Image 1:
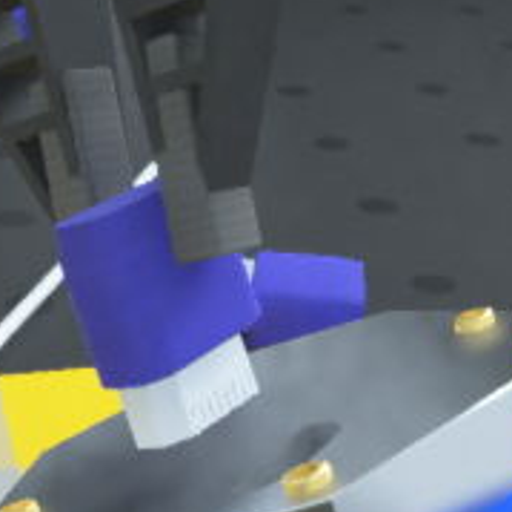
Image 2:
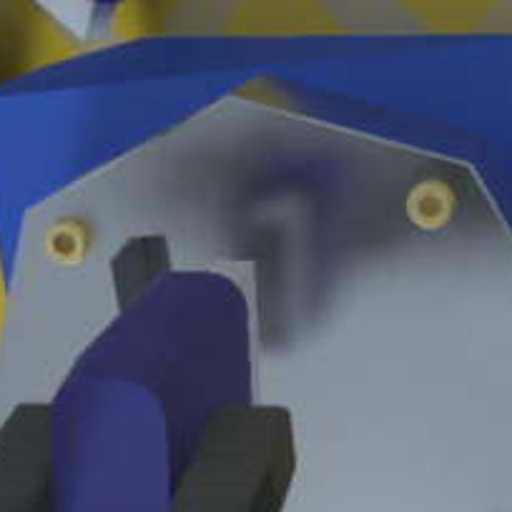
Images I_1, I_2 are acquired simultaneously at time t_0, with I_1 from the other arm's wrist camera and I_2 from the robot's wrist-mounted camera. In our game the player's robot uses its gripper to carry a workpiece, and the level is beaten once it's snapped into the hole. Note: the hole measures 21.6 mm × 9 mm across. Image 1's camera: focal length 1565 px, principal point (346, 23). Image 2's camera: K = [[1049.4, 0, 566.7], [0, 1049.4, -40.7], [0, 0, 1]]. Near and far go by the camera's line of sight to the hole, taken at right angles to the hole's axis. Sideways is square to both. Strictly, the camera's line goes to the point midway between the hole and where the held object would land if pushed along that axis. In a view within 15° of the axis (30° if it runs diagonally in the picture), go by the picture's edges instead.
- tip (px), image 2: (227, 332)
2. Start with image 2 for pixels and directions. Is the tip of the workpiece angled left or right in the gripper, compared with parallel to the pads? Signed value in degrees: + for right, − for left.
1
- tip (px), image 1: (206, 415)
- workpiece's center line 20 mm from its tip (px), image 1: (162, 287)
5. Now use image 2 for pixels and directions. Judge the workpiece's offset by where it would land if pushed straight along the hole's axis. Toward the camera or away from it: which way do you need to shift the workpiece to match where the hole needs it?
Away
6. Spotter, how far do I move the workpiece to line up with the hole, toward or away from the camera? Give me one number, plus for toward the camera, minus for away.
-9 mm
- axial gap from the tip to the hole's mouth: 7 mm
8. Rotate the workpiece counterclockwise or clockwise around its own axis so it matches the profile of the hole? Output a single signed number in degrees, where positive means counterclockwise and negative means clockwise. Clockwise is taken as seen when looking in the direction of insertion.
7
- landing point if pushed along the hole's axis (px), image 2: (244, 309)
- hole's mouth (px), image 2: (148, 307)
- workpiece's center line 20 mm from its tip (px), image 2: (166, 413)
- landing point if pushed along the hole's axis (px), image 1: (221, 459)
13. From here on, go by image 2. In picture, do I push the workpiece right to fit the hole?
No
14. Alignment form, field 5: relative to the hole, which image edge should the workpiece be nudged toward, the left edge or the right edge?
Left edge
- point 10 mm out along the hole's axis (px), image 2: (116, 341)
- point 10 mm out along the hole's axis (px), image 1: (271, 387)
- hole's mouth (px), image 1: (294, 453)
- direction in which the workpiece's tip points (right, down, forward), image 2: [0.04, -0.14, 0.99]
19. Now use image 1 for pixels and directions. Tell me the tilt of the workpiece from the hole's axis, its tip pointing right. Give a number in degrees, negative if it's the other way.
0
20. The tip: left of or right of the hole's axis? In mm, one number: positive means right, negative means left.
-10
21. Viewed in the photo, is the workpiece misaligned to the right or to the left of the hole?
Left
